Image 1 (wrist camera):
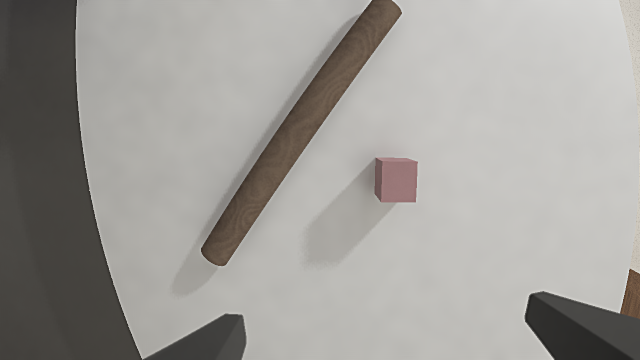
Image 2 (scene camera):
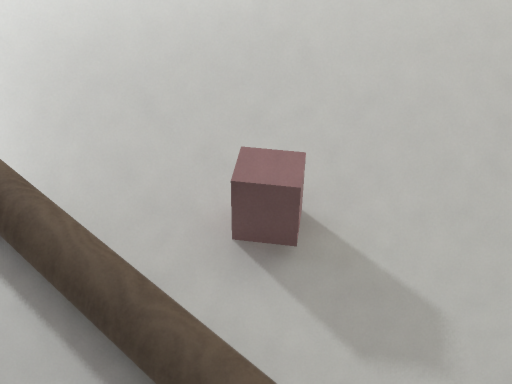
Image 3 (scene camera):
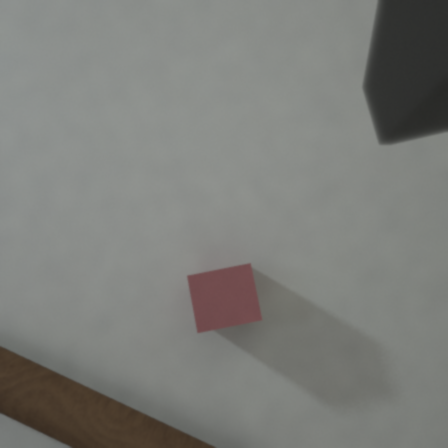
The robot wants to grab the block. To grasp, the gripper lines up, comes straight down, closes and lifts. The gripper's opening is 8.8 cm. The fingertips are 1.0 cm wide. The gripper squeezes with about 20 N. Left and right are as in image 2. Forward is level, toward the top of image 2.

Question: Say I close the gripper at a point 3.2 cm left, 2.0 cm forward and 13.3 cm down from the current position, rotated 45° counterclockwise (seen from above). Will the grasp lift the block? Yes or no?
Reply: No
